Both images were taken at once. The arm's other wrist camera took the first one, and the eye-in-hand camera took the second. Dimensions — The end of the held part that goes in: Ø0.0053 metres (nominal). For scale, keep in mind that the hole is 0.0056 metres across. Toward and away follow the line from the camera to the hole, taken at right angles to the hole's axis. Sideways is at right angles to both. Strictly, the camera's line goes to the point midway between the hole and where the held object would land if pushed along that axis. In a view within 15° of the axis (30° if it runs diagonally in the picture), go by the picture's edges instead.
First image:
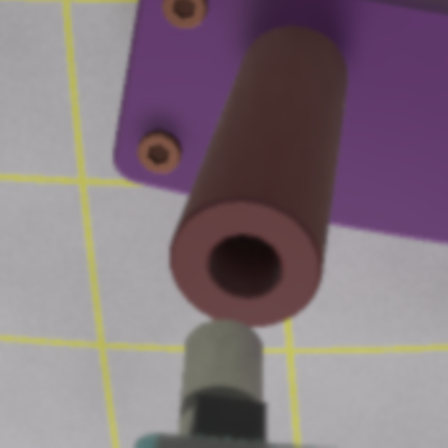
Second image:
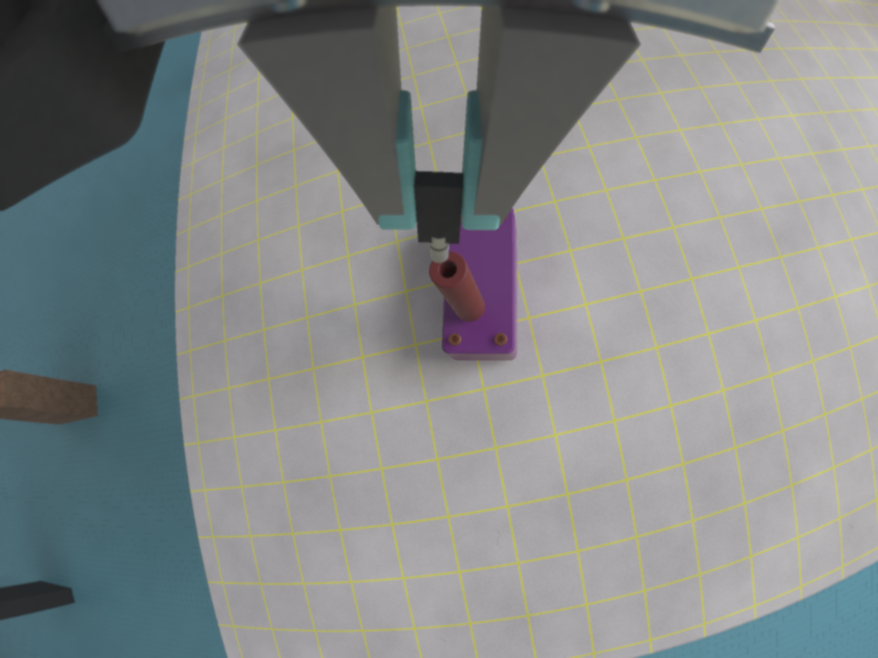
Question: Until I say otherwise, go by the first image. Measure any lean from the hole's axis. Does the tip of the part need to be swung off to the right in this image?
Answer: Yes.

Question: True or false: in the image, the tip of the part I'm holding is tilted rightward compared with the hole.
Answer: False

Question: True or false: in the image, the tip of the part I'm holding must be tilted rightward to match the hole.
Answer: True

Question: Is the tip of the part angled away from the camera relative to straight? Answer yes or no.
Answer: no

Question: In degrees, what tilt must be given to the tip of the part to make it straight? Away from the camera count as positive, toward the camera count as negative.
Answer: +11°

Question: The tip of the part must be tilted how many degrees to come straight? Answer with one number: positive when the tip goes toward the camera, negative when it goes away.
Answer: -11°
